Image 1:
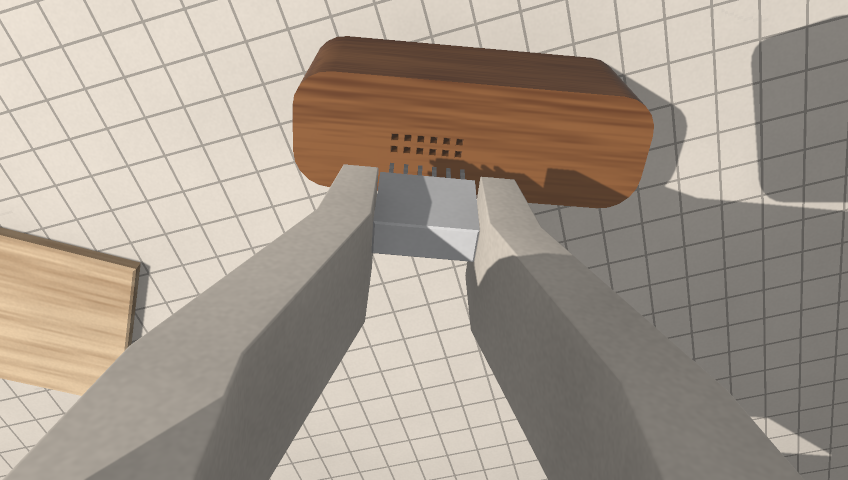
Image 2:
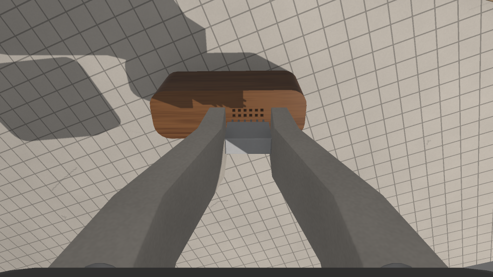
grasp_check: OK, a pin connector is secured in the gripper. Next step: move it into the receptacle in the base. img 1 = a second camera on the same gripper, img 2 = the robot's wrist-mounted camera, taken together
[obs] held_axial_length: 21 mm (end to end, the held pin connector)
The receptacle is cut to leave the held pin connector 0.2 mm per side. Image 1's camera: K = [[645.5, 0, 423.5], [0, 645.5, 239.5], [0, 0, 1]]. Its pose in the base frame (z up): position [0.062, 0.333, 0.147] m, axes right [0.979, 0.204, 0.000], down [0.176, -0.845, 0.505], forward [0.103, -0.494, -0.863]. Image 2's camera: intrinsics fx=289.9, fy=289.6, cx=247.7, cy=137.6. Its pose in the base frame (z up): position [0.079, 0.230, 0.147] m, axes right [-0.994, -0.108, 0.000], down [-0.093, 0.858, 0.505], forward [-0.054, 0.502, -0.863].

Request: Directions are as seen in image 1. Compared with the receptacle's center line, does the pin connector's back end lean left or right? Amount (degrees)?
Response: 1 degree left
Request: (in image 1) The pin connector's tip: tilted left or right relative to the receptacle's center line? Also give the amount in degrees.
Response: 1 degree right
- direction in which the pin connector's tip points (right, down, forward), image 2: [-0.01, -0.43, 0.90]
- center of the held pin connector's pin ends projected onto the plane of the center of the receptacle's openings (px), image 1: (426, 149)
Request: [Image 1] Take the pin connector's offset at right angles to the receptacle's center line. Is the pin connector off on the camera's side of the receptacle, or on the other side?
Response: the other side
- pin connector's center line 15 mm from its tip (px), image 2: (248, 138)
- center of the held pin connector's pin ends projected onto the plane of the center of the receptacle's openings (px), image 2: (247, 111)
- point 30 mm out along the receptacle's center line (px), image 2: (247, 148)
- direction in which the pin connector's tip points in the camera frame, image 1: [0.02, -0.58, 0.82]
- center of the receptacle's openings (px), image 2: (247, 112)
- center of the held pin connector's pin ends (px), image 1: (426, 174)
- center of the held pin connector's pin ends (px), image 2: (247, 123)
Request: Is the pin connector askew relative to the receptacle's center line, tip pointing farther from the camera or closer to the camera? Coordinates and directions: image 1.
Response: closer
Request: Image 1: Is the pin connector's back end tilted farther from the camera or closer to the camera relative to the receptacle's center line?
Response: farther
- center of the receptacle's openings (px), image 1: (427, 145)
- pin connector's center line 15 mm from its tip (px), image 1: (425, 219)
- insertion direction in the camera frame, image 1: [0.00, -0.50, 0.86]
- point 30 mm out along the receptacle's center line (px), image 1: (427, 218)
